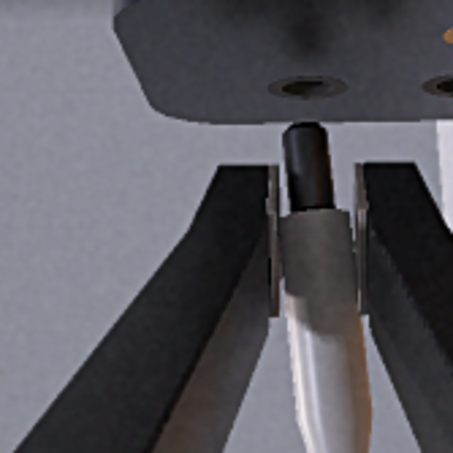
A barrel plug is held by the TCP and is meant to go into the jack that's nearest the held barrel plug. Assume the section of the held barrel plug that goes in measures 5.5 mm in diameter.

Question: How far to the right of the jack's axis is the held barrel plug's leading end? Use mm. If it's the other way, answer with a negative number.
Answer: -0.6
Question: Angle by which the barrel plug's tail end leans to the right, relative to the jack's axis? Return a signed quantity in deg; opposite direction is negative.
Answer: 5
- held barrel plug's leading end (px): (303, 126)
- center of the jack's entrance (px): (307, 88)
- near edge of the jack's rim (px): (307, 80)
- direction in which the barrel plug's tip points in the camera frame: [-0.11, -0.98, 0.18]
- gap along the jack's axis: 4.4 mm
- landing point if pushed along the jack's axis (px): (303, 90)
